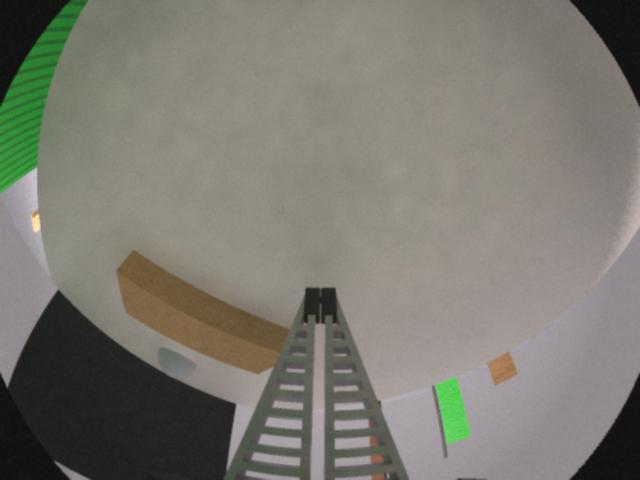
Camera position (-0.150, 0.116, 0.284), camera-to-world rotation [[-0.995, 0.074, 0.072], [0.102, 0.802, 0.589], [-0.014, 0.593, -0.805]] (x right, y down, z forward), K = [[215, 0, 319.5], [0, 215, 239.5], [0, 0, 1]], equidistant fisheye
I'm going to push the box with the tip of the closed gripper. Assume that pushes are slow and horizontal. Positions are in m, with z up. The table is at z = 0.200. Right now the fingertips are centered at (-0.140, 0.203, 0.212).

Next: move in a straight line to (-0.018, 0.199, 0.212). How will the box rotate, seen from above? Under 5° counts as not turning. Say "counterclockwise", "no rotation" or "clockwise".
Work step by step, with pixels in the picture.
The push goes from (320, 292) to (148, 286).
In the picture, it goes mostly left.
The center of mass is at (199, 325).
The push's line passes above the center of mass.
Pushing left, above the center of mass, turns it counterclockwise.
Answer: counterclockwise

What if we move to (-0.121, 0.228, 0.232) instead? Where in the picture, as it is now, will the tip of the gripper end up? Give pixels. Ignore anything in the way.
(290, 348)

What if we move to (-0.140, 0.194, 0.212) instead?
(318, 280)
